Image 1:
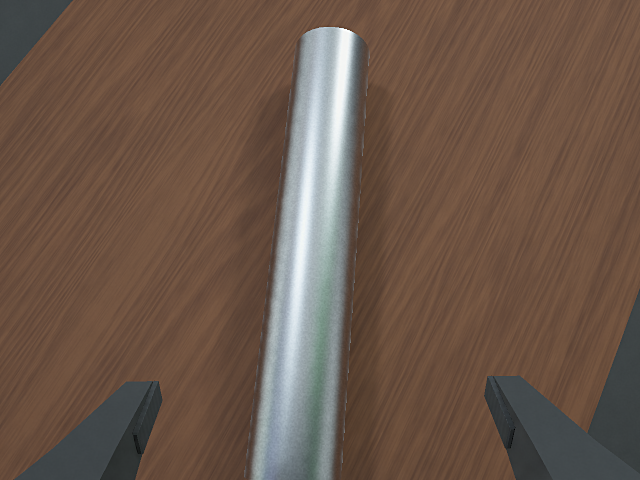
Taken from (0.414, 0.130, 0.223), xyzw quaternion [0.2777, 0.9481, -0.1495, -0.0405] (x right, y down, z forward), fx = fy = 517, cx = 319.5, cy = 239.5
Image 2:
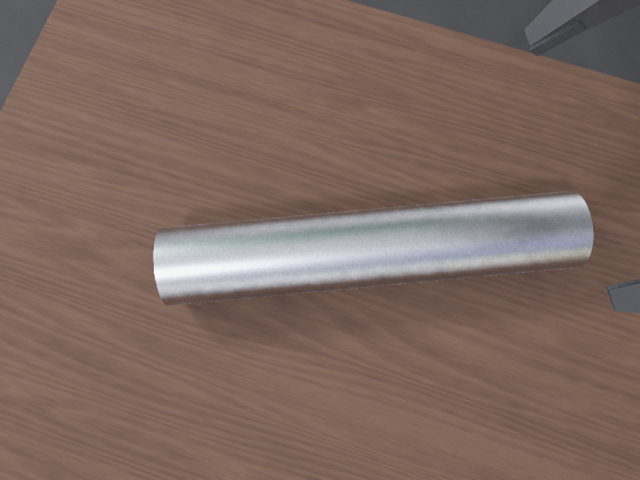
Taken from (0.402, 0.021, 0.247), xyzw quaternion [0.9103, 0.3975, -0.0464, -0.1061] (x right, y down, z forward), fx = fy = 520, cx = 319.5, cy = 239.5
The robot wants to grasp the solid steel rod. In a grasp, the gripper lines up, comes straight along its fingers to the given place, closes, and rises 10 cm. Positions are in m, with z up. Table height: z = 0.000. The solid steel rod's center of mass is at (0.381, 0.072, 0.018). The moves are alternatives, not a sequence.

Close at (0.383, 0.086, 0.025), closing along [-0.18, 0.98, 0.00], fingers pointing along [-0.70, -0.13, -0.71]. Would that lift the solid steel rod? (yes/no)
no

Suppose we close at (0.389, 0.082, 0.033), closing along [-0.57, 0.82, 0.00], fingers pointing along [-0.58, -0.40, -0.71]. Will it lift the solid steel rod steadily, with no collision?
No.

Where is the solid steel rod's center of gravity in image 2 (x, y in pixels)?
(370, 247)
